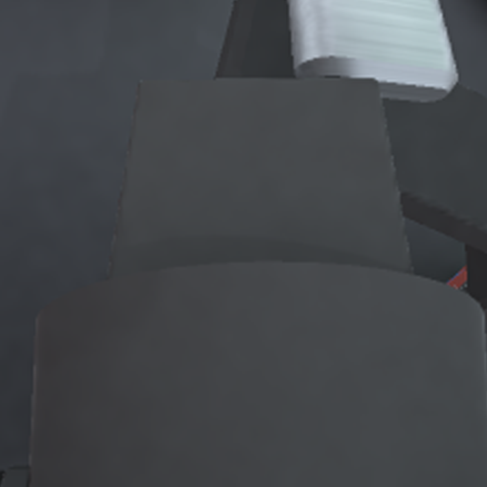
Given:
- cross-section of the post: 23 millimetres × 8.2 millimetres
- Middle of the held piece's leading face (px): x=258, y=109
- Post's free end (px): x=380, y=89
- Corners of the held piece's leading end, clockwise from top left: x=137, y=78, x=379, y=75, x=368, y=137, x=148, y=140
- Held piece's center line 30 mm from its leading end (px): x=262, y=443
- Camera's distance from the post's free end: 9.0 cm
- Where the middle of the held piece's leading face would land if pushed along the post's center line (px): x=257, y=89

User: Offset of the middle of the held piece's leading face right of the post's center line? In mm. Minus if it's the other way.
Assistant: -15

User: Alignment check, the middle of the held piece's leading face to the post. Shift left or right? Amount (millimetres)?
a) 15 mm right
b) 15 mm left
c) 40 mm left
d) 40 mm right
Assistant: a

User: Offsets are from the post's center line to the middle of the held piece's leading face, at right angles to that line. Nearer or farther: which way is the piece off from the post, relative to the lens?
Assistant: Nearer

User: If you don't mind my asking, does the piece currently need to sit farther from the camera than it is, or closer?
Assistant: farther

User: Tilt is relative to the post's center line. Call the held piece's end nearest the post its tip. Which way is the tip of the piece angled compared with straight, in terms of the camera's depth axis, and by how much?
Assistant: Away from the camera, 12°

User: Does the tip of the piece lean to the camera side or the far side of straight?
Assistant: It leans to the far side, by 12°.

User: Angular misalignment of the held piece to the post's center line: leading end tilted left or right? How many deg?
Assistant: Right, 1°

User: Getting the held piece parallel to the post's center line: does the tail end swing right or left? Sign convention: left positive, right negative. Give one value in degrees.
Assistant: -1

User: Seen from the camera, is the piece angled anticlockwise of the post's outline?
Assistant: Yes

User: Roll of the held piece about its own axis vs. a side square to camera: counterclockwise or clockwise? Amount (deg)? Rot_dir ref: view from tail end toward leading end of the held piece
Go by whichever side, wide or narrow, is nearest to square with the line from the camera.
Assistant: 0°
